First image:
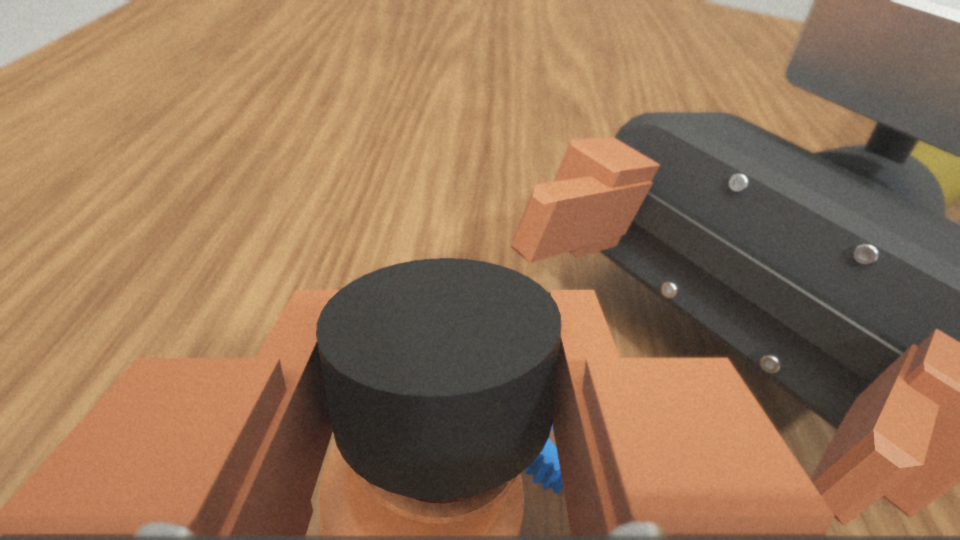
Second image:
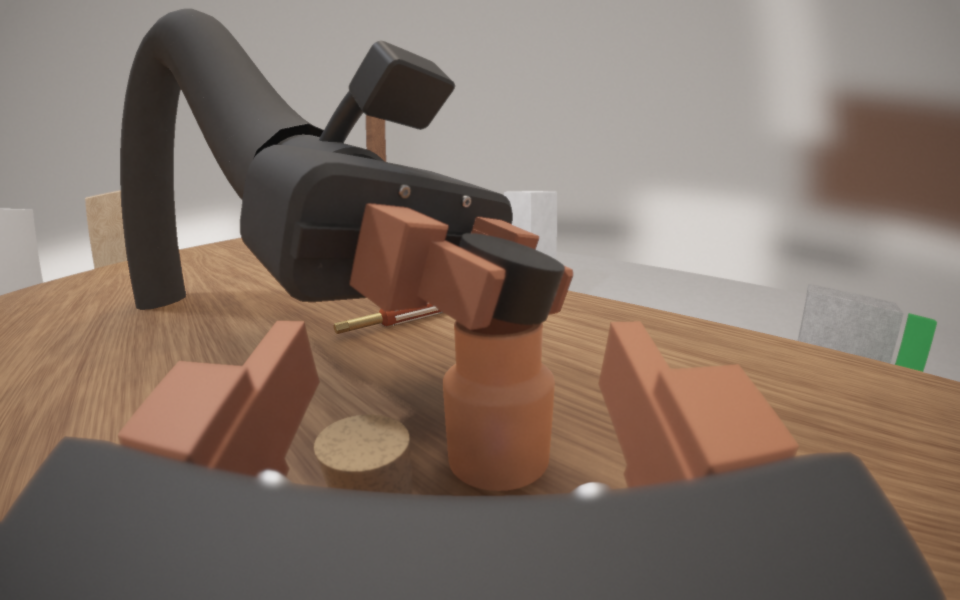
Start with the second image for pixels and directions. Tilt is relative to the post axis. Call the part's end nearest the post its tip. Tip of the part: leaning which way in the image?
Left
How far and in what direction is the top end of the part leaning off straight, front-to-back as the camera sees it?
2° toward the camera
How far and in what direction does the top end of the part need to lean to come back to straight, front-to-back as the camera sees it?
2° away from the camera
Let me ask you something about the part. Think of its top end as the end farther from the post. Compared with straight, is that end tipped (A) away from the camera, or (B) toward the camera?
B
